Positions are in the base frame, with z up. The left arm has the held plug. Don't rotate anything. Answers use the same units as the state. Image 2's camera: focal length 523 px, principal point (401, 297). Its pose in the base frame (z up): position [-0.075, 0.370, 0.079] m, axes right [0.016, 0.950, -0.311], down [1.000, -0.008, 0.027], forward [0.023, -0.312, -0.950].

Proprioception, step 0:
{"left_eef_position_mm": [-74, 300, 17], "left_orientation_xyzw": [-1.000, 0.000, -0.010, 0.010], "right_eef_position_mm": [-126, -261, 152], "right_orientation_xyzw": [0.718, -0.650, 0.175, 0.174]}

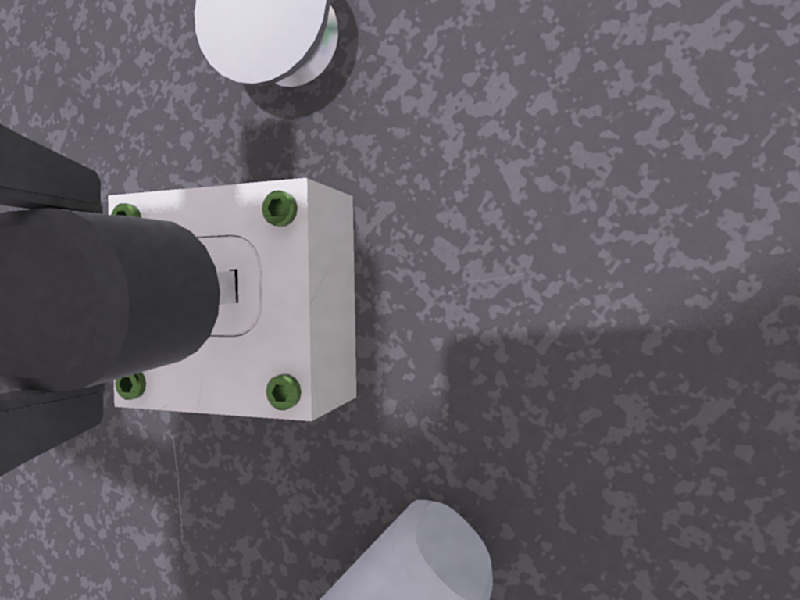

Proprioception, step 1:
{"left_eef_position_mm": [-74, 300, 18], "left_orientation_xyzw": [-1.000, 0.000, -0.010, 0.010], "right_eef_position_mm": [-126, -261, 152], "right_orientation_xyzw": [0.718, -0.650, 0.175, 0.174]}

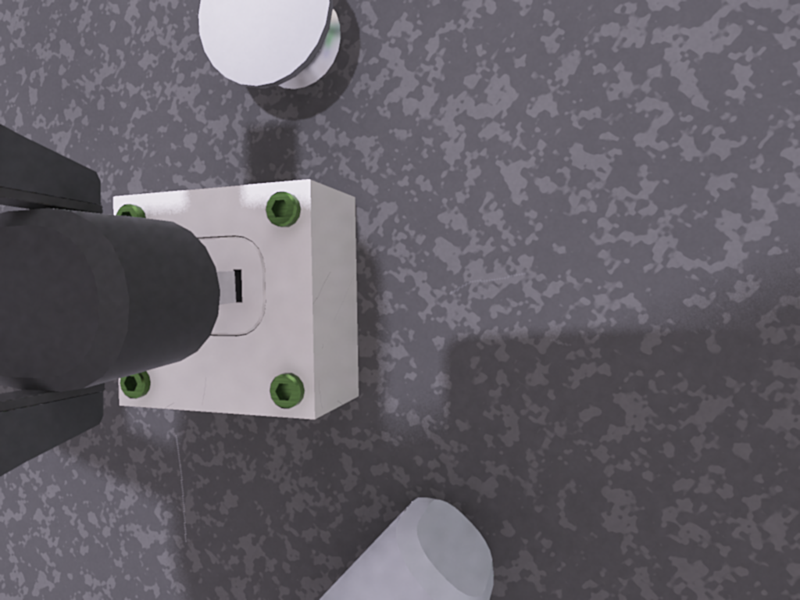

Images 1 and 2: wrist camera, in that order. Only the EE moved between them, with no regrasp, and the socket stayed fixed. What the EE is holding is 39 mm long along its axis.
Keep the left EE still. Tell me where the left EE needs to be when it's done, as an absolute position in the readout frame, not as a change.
[-74, 300, 18]
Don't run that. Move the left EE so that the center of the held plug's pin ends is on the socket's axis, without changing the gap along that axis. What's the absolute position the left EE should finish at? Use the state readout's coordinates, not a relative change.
[-74, 300, 18]
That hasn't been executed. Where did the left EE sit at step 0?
[-74, 300, 17]
